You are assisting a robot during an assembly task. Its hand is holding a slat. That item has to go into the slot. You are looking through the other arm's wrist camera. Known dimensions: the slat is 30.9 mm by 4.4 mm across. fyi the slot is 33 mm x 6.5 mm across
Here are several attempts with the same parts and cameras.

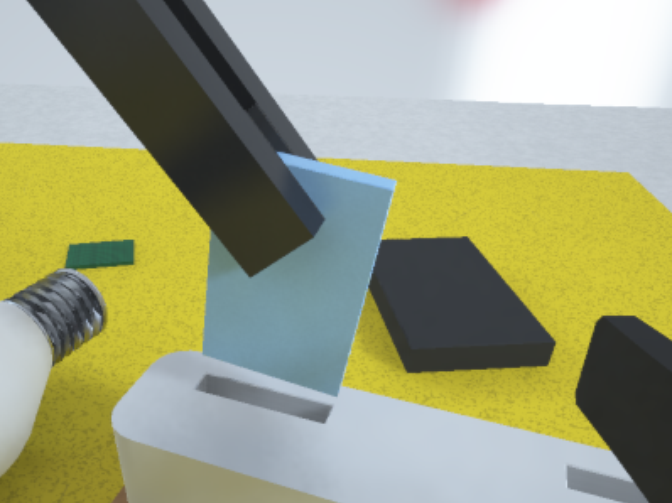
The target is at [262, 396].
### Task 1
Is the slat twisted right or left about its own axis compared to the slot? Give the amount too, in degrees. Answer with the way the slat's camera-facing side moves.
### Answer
3° right
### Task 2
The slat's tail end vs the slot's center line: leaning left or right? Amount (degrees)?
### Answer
7° right
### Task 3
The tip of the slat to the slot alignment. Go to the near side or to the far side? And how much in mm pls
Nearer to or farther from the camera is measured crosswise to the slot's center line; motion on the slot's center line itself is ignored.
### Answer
6.0 mm to the far side
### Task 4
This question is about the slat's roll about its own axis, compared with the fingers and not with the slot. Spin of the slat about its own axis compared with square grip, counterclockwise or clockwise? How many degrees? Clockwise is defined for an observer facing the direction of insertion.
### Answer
0°
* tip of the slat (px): [271, 370]
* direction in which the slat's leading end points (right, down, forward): [-0.12, 0.78, 0.61]

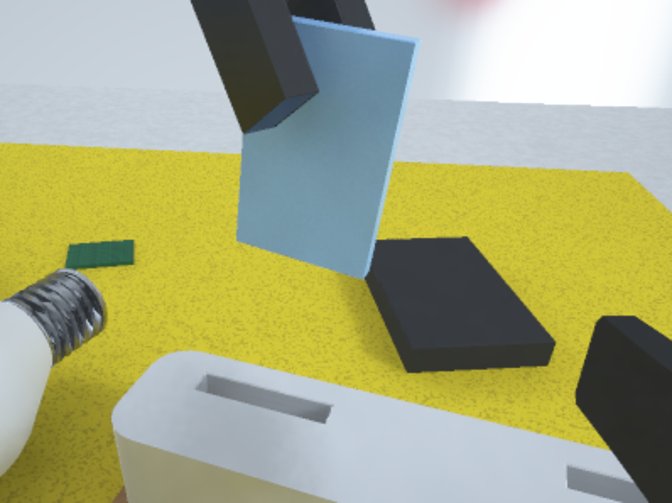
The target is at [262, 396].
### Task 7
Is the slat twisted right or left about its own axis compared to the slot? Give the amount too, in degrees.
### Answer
4° left
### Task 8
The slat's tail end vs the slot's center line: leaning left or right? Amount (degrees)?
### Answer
5° right
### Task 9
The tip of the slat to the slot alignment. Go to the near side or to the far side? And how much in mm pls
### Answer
12.9 mm to the near side
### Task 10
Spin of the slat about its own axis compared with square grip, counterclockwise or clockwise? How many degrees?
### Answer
25° counterclockwise
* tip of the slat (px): [301, 256]
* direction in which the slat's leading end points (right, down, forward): [-0.09, 0.79, 0.61]

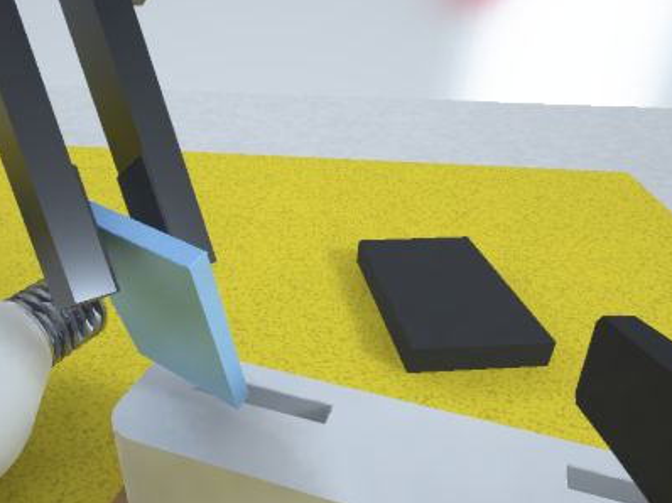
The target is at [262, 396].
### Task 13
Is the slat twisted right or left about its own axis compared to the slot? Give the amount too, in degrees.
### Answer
15° left
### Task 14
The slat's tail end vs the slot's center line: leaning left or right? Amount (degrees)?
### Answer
9° left
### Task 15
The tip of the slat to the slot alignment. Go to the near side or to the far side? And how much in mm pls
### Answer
3.7 mm to the near side
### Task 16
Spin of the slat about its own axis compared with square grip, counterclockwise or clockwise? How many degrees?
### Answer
19° counterclockwise
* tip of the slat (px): [192, 373]
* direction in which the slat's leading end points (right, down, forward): [0.12, 0.58, 0.80]

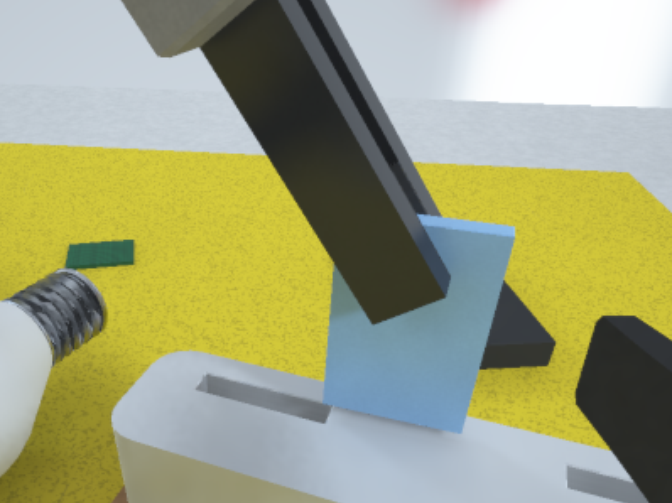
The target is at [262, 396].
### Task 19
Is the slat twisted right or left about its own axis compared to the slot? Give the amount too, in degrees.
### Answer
3° right
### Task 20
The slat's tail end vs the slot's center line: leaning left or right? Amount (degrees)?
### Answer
0°
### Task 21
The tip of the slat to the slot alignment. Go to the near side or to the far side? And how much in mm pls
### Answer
4.0 mm to the far side
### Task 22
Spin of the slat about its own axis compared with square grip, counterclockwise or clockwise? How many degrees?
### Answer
2° counterclockwise
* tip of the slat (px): [391, 412]
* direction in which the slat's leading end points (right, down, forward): [-0.01, 0.82, 0.58]

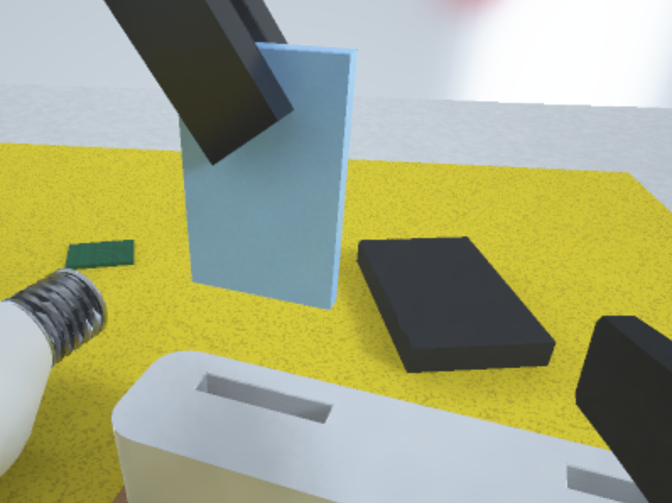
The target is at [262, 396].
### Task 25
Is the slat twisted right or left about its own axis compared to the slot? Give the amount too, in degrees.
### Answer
0°
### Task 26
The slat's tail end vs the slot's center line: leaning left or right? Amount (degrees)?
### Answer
0°
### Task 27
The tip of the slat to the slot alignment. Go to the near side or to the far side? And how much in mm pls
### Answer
0.0 mm
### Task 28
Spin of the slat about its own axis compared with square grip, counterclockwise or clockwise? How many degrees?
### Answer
0°
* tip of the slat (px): [262, 291]
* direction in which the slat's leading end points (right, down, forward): [-0.01, 0.82, 0.58]

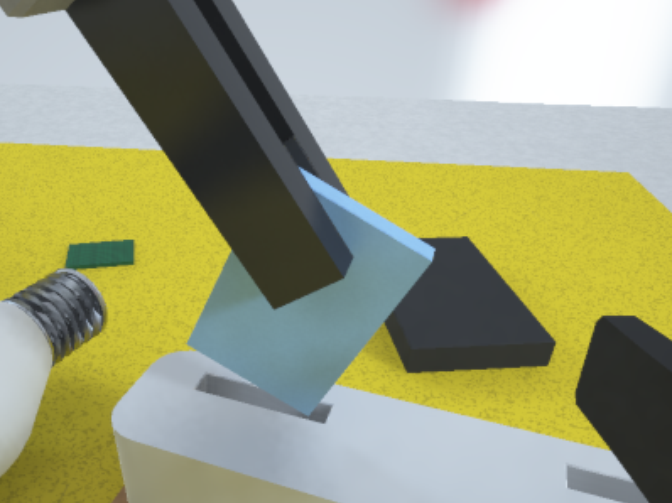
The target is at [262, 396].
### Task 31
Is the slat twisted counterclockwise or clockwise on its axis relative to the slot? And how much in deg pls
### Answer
3° counterclockwise
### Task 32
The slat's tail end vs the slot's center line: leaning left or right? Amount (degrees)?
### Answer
23° right
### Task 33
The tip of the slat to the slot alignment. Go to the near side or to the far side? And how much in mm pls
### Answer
5.5 mm to the far side
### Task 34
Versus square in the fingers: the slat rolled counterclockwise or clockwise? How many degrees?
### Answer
0°
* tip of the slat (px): [250, 374]
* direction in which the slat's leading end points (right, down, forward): [-0.40, 0.64, 0.66]

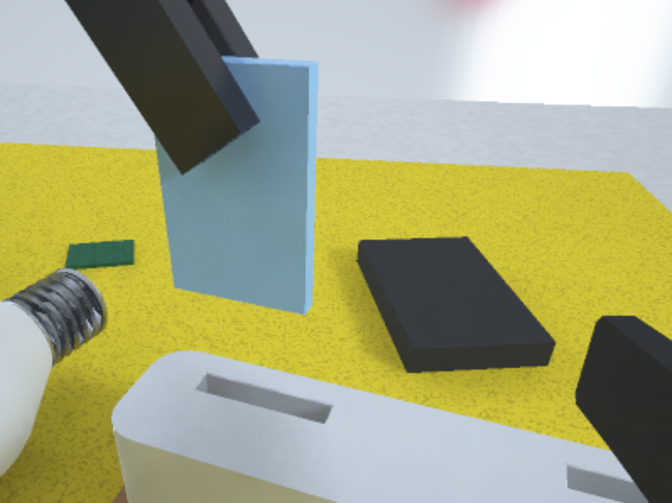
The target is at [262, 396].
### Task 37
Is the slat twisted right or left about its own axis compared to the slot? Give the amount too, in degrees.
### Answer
2° left
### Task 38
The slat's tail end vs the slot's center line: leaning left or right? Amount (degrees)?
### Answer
1° left
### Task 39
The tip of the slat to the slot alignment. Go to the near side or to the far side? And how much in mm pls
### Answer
2.1 mm to the near side
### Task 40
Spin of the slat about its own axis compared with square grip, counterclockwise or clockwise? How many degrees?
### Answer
0°
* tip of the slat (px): [241, 296]
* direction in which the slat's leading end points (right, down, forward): [0.02, 0.82, 0.57]
